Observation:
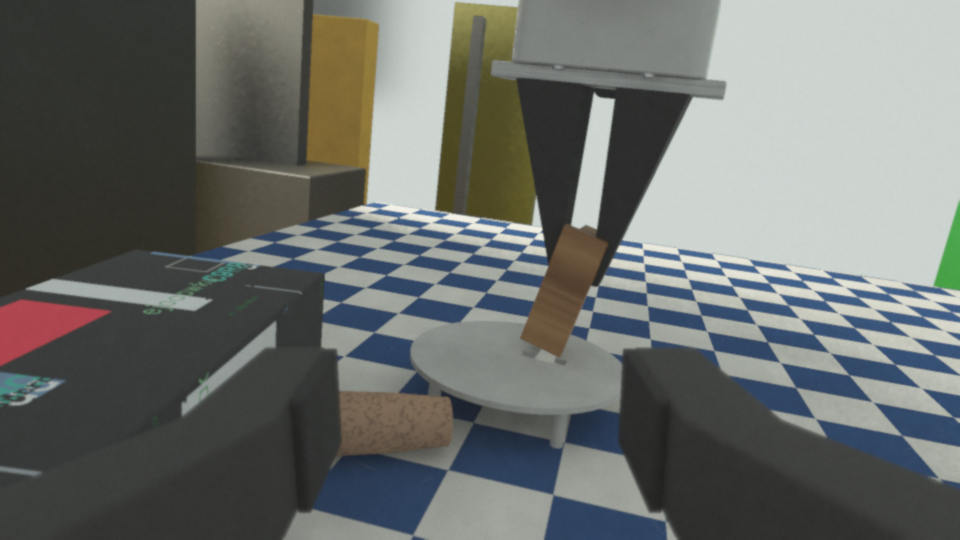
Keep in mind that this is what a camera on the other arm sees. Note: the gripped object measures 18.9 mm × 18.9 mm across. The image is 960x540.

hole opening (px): [547, 353]
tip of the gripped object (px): [545, 341]
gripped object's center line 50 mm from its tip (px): [587, 238]
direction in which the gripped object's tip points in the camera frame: [-0.32, 0.89, 0.31]
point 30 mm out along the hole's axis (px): [556, 287]
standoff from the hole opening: 4 mm
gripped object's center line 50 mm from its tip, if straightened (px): [561, 231]
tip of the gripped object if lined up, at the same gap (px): [548, 344]
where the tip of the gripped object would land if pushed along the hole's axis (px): [543, 349]

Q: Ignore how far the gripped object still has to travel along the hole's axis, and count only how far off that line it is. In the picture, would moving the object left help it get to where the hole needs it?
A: No

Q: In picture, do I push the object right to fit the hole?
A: Yes

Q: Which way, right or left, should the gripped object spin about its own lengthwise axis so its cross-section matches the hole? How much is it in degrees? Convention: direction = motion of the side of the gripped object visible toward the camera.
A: right, 1 deg

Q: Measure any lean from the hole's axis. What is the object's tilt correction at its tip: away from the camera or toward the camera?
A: The tip needs 3° toward the camera.

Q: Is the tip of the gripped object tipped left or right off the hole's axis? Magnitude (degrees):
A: left, 13 deg

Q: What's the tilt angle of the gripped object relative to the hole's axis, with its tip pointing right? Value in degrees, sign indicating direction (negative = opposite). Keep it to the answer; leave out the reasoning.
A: -13

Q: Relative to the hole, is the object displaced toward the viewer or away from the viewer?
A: Away from the viewer
